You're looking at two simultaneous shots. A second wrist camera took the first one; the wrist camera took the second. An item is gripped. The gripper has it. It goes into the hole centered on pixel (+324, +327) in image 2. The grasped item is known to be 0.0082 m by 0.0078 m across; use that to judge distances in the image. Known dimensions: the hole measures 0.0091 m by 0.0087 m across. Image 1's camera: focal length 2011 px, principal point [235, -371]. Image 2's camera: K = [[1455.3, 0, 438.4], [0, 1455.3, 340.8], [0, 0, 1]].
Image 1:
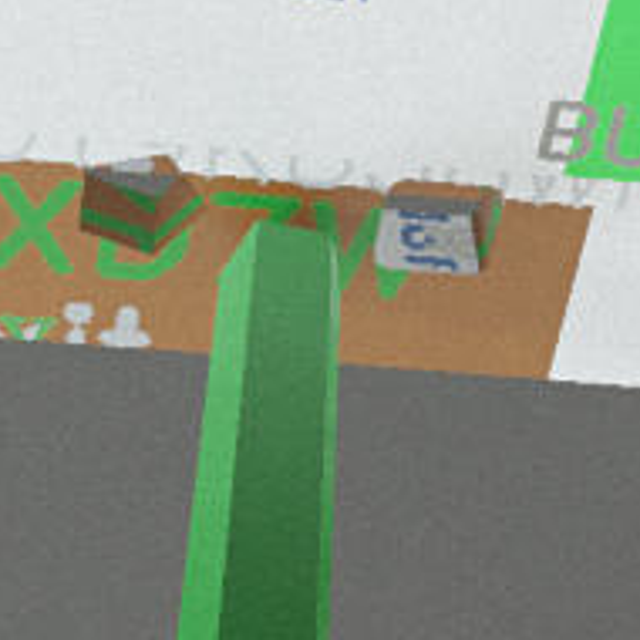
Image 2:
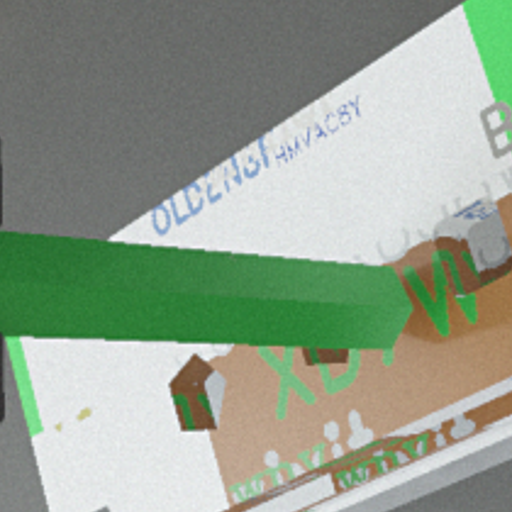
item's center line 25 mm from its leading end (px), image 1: [262, 567]
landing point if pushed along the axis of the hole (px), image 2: [400, 309]
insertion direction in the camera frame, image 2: [0.60, -0.01, 0.80]
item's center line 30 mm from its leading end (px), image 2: [123, 292]
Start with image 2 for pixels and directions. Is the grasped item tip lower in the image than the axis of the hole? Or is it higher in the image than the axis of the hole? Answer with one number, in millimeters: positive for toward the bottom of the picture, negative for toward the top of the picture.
-1.9
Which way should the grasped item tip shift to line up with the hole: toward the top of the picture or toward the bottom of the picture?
down
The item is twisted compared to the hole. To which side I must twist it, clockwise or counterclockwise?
Counterclockwise
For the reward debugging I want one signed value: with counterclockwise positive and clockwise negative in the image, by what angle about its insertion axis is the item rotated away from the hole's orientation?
-21.7°
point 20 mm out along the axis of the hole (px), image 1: [131, 444]
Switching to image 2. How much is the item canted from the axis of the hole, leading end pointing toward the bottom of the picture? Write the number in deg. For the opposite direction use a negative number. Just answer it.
1.9
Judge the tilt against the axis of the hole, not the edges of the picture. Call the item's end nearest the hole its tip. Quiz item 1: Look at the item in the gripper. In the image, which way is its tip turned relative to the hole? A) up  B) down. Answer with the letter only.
B
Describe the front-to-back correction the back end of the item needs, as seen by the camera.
Leaning toward the camera
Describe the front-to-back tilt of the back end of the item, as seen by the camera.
Leaning away from the camera
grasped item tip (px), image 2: [382, 308]
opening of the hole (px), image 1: [139, 203]
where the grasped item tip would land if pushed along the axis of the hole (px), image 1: [283, 239]
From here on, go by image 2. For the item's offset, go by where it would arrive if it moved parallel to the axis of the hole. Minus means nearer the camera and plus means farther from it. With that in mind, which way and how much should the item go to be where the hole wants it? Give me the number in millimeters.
+10.1 mm
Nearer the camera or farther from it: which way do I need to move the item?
Farther from it.
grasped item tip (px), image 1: [284, 269]
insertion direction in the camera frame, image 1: [-0.02, -0.45, 0.89]
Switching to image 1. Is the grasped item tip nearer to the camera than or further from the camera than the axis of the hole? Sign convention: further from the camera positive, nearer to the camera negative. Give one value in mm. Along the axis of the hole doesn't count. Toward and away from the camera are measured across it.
3.4
